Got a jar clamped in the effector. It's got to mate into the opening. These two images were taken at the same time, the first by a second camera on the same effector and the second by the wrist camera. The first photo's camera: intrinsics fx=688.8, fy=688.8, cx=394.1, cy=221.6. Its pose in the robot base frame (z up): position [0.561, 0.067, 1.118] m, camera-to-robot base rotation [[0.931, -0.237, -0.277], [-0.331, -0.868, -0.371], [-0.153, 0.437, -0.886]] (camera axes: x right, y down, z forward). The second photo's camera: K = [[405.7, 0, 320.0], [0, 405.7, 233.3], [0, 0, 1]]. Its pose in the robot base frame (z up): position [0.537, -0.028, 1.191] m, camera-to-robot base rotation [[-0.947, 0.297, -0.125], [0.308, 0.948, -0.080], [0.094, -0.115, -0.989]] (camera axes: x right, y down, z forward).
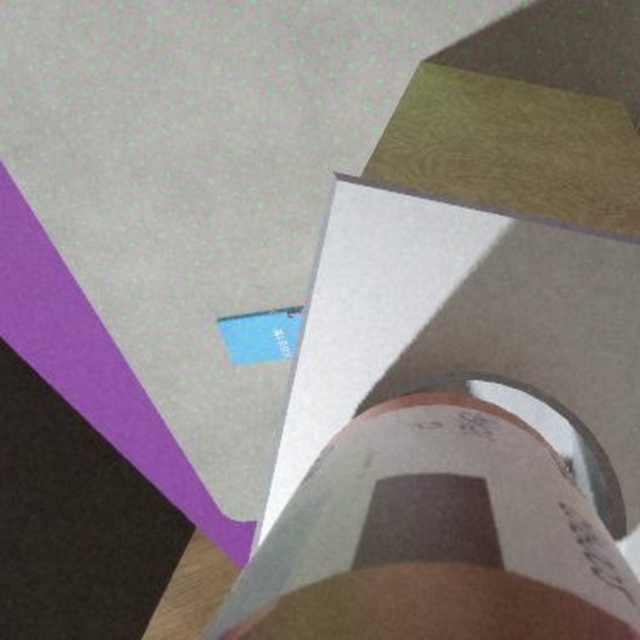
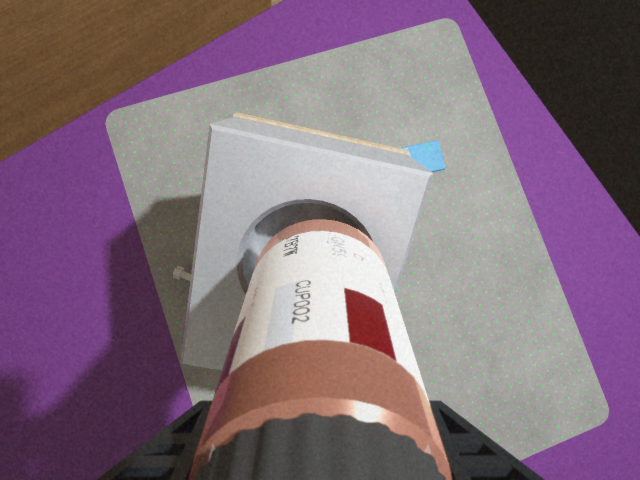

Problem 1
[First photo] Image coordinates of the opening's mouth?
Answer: (468, 526)
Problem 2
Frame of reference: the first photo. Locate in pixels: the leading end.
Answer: (439, 538)
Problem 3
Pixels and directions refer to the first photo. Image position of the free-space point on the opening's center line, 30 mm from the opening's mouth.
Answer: (477, 625)
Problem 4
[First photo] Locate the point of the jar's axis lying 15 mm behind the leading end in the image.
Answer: (439, 578)
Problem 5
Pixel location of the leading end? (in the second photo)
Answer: (320, 278)
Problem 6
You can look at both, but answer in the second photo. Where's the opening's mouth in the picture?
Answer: (307, 267)
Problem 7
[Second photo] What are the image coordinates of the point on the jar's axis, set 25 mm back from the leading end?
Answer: (320, 316)
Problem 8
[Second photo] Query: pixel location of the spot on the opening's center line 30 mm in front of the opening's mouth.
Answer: (304, 305)
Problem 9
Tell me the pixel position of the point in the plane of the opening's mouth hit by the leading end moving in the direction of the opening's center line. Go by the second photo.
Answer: (320, 270)
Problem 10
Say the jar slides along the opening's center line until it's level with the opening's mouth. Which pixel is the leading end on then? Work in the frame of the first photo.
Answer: (439, 519)
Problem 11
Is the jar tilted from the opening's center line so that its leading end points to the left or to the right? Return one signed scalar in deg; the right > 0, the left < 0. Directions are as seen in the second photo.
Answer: 0
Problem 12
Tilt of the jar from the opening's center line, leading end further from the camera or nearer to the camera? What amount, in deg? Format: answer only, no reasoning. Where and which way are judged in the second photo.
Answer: 4° nearer
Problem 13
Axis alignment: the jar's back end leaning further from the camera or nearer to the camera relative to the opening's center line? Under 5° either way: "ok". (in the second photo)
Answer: ok
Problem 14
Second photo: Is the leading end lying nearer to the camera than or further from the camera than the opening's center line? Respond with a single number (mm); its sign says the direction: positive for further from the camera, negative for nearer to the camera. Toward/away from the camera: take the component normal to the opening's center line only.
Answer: 1.0
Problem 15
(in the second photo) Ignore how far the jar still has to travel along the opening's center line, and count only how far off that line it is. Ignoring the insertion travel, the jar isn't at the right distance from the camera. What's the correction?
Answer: Bring it closer to the camera.
